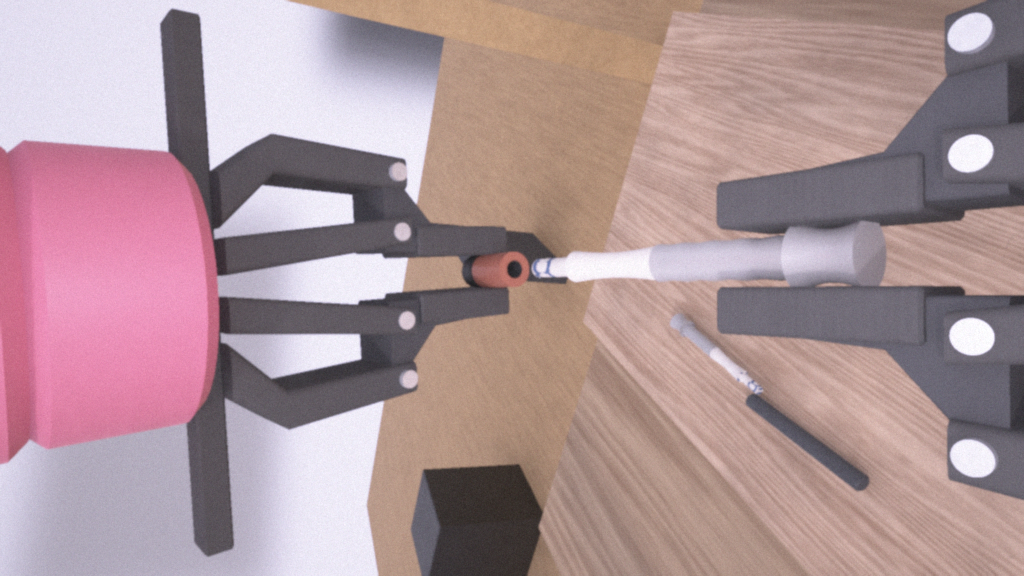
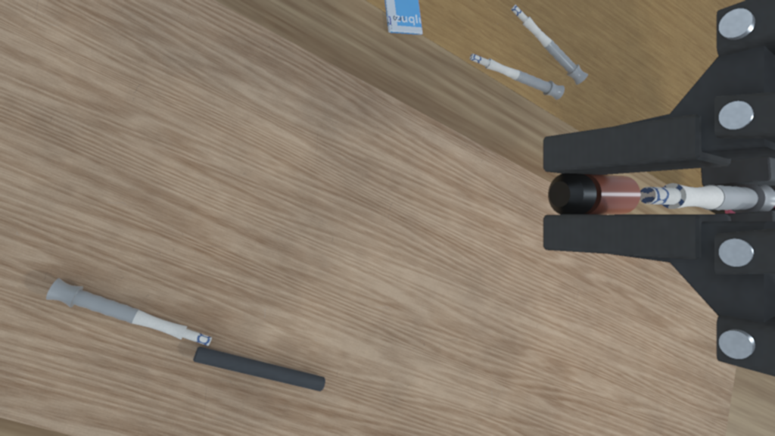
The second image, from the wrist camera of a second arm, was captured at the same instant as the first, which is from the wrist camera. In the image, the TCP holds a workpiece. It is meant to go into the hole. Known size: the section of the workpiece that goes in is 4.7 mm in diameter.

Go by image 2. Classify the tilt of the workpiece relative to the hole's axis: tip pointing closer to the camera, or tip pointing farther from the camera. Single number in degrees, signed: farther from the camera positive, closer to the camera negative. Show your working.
Tip at [647, 195]
50 mm back along its center line: [722, 197]
If it were straight, that would be at [734, 196]
The difference has a component of 11.7 px farther from the camera
At about 3.49 px/mm, that's 11.7 / 3.49 = 3.4 mm
Its back end leans asin(3.4 / 50) = 4° that way, so its tip points closer to the camera
Answer: -4
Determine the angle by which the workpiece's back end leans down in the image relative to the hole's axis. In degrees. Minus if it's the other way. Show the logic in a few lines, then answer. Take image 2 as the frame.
Tip at [647, 195]
50 mm back along its center line: [722, 197]
If it were straight, that would be at [734, 196]
The difference has a component of 1.7 px down in the image
At about 3.05 px/mm, that's 1.7 / 3.05 = 0.6 mm
Its back end leans asin(0.6 / 50) = 1° that way, so its tip points up in the image
Answer: 1
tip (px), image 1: [538, 268]
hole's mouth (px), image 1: [514, 269]
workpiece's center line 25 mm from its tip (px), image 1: [607, 265]
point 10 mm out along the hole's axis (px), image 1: [535, 268]
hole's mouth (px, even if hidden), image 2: [621, 194]
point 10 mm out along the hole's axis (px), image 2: [643, 195]
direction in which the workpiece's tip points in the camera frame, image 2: [-0.82, 0.01, -0.57]
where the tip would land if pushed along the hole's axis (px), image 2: [621, 195]
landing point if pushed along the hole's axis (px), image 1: [514, 269]
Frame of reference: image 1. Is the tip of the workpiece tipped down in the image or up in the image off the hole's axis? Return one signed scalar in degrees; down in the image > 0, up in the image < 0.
0
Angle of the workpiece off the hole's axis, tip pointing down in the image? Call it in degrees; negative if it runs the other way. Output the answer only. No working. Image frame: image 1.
0
